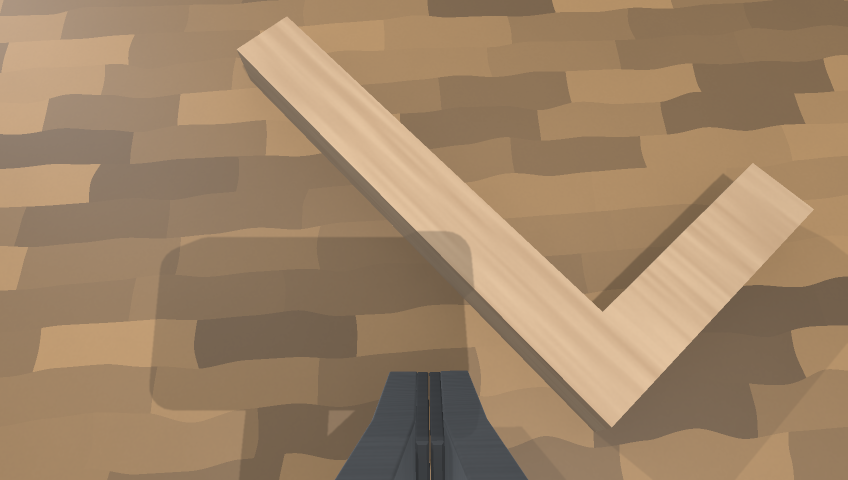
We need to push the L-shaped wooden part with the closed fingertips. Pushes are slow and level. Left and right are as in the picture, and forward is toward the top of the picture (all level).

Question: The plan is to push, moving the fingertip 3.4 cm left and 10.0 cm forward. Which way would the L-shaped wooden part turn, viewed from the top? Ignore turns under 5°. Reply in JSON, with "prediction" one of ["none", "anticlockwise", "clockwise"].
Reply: {"prediction": "clockwise"}

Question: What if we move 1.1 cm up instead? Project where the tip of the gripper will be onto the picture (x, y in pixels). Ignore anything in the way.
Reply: (429, 391)

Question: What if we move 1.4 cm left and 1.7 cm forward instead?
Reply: (371, 326)

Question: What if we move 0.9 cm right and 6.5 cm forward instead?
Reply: (461, 149)

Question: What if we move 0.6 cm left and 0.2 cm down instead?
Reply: (402, 397)

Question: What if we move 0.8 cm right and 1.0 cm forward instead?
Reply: (463, 352)

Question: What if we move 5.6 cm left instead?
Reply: (181, 397)
